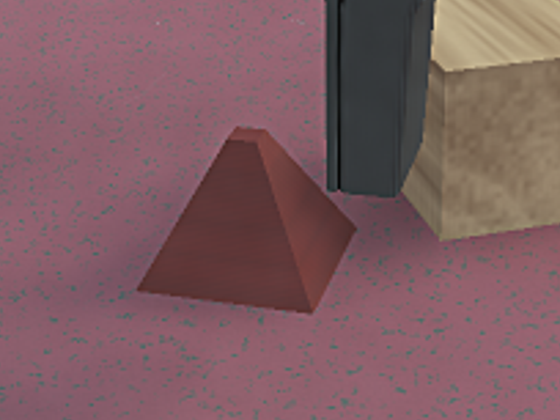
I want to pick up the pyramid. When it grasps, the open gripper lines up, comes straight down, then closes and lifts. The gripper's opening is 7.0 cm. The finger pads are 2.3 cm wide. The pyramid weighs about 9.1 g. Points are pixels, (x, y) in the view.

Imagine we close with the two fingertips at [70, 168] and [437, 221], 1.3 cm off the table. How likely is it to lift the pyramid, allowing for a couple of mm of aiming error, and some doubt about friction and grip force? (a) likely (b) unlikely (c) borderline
c
